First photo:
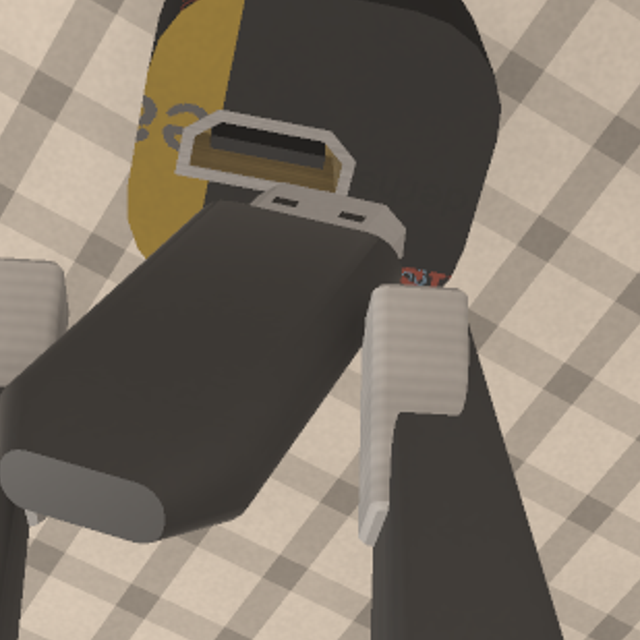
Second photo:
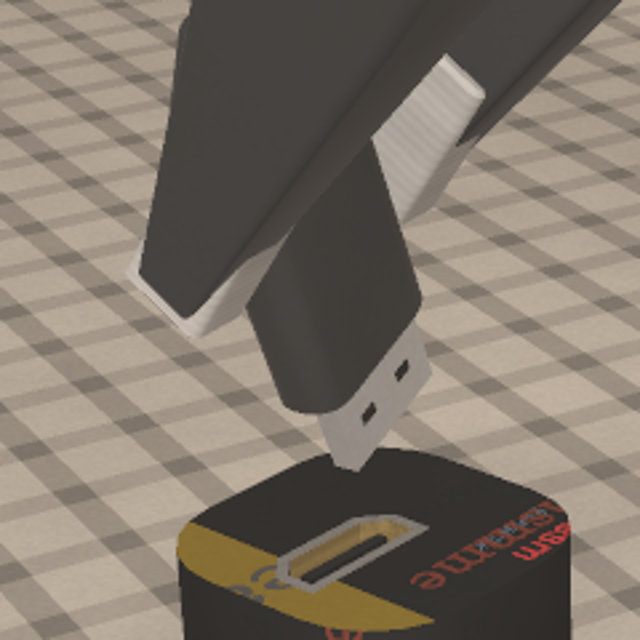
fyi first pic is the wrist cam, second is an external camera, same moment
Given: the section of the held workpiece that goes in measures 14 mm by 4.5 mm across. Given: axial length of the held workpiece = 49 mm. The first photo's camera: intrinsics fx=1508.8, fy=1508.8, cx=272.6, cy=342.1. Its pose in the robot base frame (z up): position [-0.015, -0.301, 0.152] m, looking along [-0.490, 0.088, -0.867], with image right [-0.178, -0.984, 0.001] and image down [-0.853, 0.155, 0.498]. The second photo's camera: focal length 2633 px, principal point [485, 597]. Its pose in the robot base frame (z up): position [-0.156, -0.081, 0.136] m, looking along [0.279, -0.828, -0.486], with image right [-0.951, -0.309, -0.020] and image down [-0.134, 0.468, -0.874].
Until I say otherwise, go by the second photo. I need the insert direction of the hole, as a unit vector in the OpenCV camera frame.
[0.02, 0.87, 0.49]

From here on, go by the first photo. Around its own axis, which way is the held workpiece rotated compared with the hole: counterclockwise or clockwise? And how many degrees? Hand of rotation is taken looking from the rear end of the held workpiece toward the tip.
7° counterclockwise

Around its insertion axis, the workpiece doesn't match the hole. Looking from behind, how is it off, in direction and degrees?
Counter-clockwise by 7°

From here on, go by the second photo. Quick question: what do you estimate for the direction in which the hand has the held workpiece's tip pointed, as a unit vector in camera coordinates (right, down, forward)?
[0.22, 0.67, 0.71]

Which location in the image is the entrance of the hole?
[344, 549]

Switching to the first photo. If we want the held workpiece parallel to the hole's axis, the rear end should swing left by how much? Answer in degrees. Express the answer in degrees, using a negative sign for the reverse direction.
-21

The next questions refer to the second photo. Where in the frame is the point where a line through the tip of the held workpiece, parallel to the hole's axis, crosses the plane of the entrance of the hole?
[382, 526]

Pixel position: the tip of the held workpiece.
[377, 419]

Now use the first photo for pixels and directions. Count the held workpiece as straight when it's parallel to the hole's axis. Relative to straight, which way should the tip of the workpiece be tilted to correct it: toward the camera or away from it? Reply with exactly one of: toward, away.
toward

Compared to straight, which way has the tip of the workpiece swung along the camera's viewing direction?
Away from the camera

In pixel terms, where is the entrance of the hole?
[267, 155]

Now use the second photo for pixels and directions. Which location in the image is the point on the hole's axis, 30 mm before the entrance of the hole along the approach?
[329, 260]

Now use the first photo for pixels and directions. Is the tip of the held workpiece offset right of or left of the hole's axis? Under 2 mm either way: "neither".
Right

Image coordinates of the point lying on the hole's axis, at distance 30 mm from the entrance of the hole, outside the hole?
[267, 303]

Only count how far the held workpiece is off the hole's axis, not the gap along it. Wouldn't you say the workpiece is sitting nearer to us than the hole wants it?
No

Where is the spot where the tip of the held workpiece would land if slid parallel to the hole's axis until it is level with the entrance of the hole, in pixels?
[327, 164]

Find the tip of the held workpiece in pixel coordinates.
[331, 215]

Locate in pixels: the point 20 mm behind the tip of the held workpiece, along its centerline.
[250, 306]
